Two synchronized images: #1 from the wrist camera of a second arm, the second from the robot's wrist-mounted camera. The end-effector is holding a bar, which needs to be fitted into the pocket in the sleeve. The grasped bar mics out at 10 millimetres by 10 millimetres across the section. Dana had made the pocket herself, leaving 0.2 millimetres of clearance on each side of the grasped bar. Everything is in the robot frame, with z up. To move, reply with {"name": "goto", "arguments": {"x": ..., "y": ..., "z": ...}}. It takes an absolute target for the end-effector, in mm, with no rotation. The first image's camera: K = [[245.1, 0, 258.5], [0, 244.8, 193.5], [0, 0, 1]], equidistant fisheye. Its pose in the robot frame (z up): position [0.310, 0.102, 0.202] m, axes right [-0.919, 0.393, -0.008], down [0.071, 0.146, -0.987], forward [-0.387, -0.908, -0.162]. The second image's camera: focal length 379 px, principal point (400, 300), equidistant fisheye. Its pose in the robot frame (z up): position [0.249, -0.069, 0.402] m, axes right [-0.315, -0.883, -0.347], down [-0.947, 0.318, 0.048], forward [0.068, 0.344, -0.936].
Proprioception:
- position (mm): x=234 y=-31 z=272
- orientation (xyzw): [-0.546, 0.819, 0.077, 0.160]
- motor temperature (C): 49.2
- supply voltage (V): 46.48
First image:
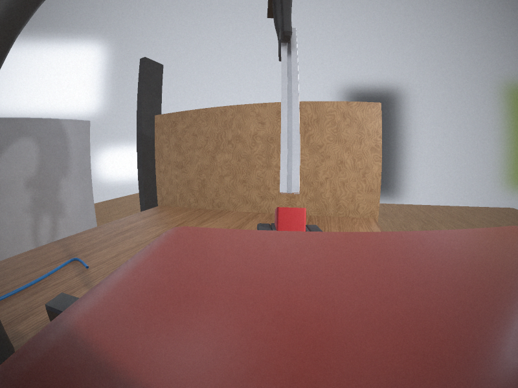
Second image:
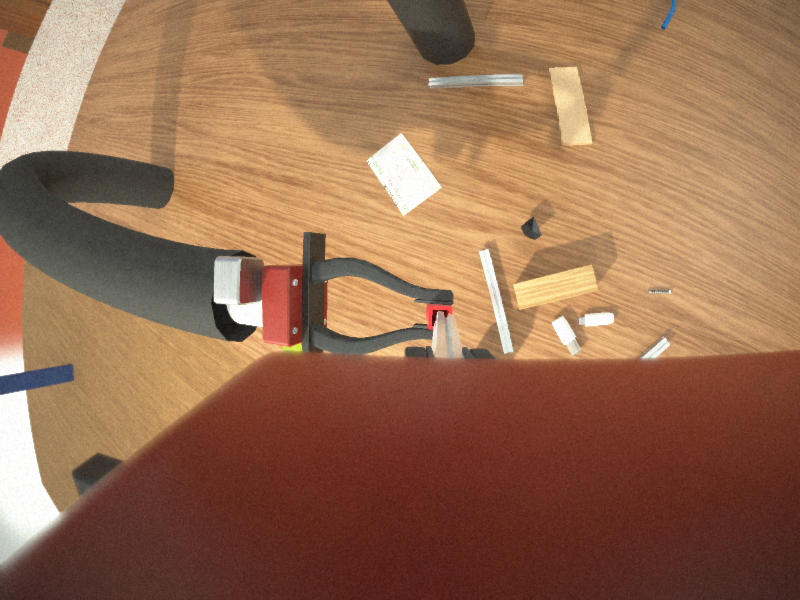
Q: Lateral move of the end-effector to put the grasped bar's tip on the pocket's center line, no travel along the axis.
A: {"name": "goto", "arguments": {"x": 235, "y": -30, "z": 273}}
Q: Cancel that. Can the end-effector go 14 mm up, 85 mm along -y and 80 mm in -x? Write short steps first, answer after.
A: Now at x=234 y=-31 z=272
Move by x=-80 y=-85 z=14
x: 234 - 80 = 154
y: -31 - 85 = -116
z: 272 + 14 = 286
Answer: {"name": "goto", "arguments": {"x": 154, "y": -116, "z": 286}}
